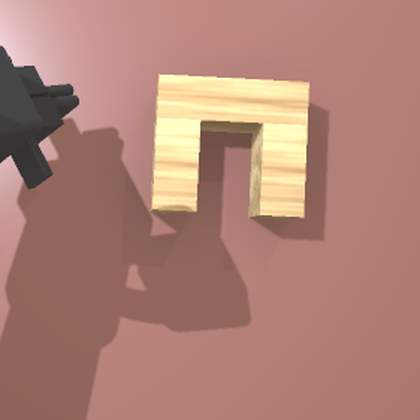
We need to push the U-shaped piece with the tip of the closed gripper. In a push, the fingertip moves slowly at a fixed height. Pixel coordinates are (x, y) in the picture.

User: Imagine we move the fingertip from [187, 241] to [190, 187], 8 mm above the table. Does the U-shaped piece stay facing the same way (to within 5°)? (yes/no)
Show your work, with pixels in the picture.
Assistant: In the picture, it goes mostly up.
The center of mass is at [227, 141].
The push's line passes left of the center of mass.
Pushing up, left of the center of mass, turns it clockwise.
Answer: no
